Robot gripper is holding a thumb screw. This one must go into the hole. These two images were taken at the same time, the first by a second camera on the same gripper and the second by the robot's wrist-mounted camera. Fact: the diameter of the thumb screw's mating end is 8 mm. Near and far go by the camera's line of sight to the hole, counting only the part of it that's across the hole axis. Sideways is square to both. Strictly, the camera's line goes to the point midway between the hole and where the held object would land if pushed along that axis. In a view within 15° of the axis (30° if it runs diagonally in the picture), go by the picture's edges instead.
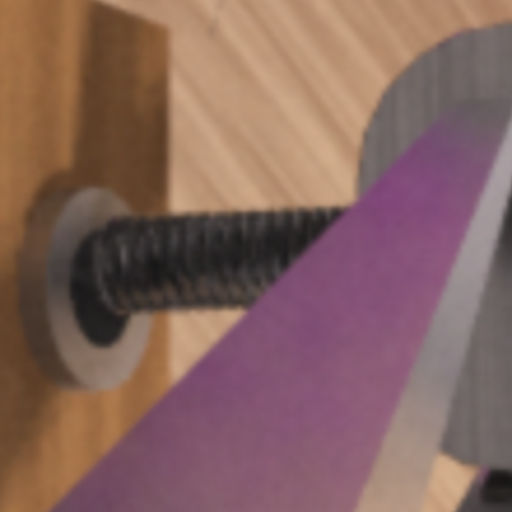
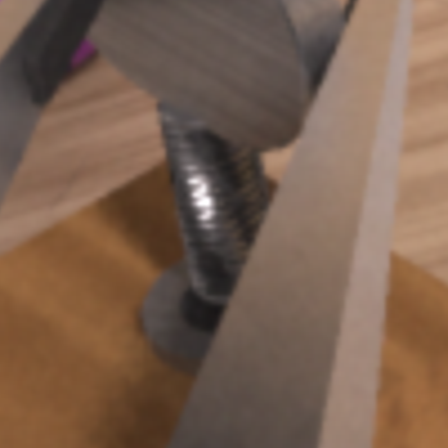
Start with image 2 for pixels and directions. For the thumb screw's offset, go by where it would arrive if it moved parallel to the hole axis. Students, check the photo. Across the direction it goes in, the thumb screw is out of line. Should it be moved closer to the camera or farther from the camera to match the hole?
Closer
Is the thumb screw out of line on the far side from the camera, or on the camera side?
On the far side from the camera, 3 mm.
